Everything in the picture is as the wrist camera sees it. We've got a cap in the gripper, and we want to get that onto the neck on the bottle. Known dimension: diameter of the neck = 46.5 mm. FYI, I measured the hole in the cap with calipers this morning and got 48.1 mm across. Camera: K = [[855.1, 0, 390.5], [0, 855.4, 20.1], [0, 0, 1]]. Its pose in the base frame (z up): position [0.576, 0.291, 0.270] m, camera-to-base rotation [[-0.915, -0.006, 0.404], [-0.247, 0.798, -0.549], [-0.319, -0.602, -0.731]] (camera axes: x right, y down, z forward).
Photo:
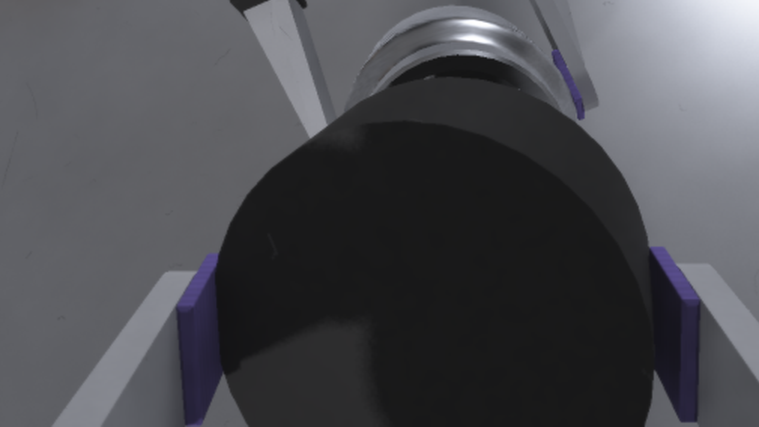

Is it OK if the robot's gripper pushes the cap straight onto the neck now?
No. Tilt the cap's tail end 13° right and 4° up in the image, pivoting on its leading end. Move the cap 2.7 mm right and 1.4 mm down in the image. Then guide it straight on.

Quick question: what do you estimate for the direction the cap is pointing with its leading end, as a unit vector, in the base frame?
[0.13, -0.70, -0.70]

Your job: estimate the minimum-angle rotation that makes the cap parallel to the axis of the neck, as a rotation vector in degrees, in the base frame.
[3, -9, 10]

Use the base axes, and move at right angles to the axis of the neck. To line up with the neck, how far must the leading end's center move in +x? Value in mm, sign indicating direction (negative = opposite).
-2.5

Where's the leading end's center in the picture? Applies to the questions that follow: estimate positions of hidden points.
(458, 257)

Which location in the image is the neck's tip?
(462, 159)

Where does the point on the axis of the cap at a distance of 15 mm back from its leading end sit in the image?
(434, 306)

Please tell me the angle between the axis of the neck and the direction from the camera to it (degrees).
14

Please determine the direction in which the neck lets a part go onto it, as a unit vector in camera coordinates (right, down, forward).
[0.05, -0.08, 1.00]

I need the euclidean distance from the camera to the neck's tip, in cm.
18.4 cm

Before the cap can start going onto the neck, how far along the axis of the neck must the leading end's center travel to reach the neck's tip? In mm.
Can't tell exactly when looking along the axis: roughly 50 to 69 mm. A look from the side would help.

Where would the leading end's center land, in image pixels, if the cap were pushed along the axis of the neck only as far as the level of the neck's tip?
(449, 152)
